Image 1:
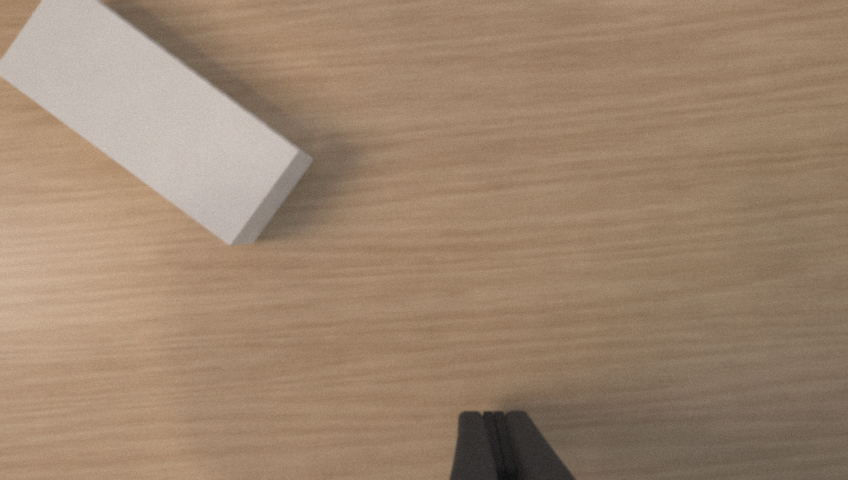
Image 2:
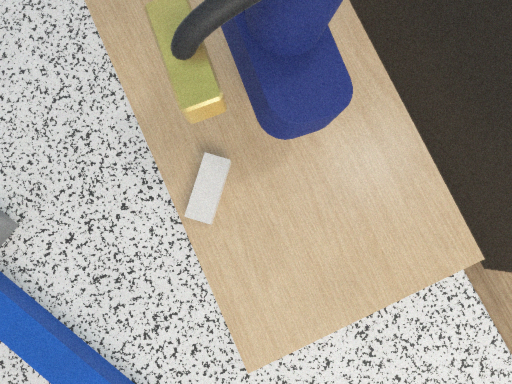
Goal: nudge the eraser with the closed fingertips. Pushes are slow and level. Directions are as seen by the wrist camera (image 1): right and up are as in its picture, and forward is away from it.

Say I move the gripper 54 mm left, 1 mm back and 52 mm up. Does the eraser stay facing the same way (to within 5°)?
Yes
